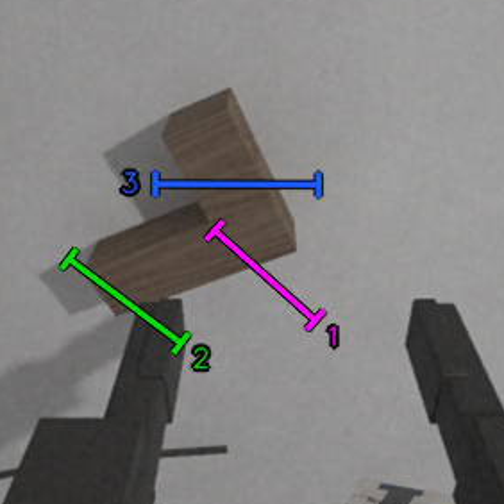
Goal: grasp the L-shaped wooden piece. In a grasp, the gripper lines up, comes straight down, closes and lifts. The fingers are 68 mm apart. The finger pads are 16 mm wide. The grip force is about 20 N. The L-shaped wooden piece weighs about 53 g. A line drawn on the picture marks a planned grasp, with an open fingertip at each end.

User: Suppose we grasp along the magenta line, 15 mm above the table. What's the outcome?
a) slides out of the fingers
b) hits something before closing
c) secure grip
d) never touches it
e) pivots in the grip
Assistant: b
